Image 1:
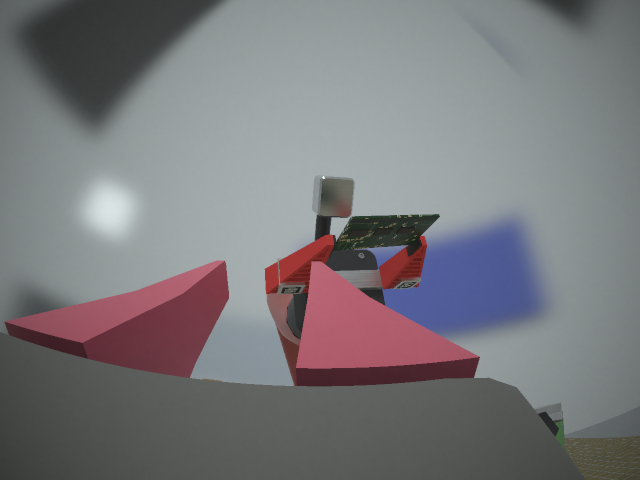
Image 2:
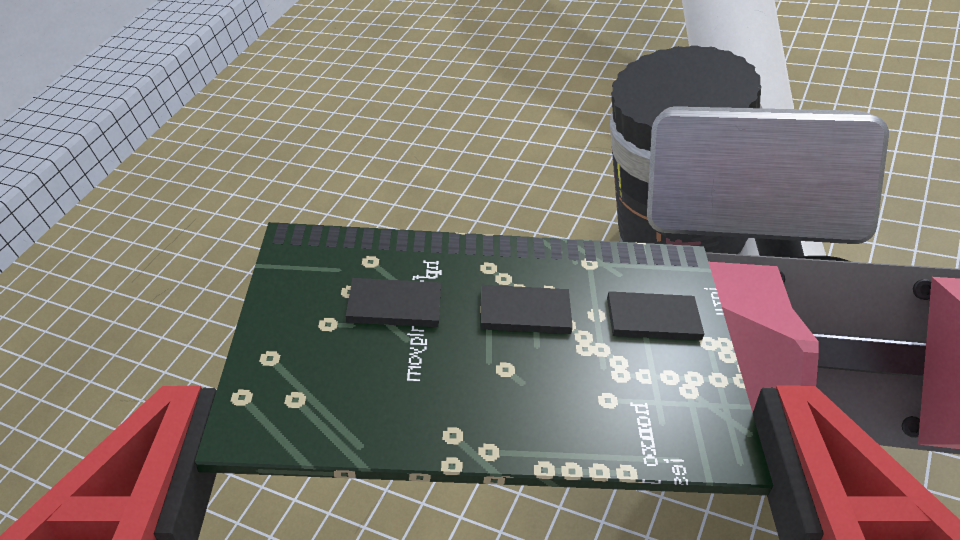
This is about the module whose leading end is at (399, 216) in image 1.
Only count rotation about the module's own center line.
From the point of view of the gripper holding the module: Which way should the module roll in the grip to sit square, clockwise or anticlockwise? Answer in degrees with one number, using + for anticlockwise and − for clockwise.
+4
